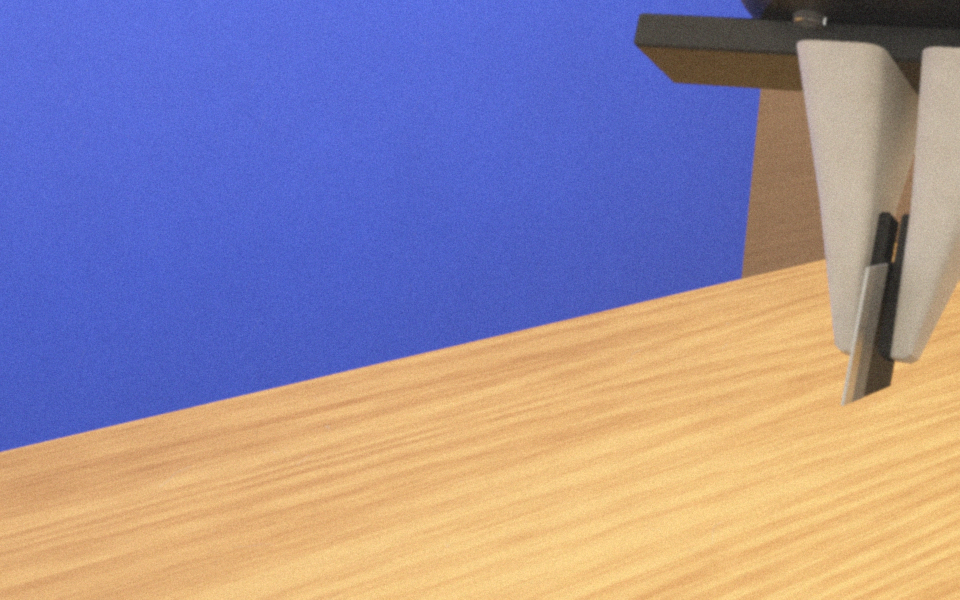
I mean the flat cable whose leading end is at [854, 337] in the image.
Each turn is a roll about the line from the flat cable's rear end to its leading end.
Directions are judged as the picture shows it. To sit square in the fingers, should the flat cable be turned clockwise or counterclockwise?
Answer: counterclockwise
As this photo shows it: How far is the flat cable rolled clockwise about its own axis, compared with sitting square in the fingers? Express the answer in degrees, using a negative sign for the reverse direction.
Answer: 5.3
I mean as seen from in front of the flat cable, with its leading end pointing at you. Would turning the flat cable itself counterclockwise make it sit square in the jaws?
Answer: yes
